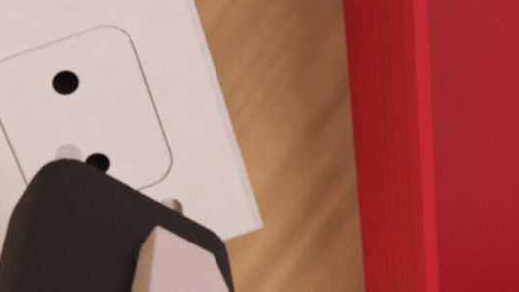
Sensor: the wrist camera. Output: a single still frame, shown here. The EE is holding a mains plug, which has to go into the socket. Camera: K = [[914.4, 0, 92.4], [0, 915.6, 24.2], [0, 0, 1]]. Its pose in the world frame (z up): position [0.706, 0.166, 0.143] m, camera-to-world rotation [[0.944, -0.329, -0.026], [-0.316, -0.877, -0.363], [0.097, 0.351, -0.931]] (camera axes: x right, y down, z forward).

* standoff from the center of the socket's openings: 30 mm

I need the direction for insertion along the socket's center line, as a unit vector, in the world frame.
[0.00, 0.00, -1.00]

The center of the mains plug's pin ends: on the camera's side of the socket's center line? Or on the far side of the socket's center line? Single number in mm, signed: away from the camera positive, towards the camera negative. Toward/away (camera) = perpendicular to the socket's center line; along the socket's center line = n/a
-4

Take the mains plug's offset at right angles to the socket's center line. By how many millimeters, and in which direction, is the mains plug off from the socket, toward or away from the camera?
4 mm toward the camera
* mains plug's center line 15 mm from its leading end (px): (119, 229)

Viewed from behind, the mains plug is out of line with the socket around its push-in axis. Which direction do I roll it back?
Clockwise

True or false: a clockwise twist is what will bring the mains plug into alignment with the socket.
True
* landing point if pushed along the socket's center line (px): (100, 102)

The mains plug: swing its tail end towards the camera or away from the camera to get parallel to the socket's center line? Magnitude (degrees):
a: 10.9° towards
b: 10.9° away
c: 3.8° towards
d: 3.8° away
d

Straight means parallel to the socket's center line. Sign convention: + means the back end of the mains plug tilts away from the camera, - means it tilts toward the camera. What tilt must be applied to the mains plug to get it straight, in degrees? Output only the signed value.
+3.8

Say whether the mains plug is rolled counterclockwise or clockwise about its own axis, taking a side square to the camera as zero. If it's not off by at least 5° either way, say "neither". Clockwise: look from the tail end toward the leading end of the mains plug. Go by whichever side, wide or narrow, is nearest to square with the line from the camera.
clockwise
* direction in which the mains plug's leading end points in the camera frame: [0.04, -0.31, 0.95]
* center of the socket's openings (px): (81, 124)

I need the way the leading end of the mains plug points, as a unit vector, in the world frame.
[0.11, -0.08, -0.99]

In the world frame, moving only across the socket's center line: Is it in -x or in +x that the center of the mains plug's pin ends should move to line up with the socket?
-x
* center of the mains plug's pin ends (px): (120, 181)
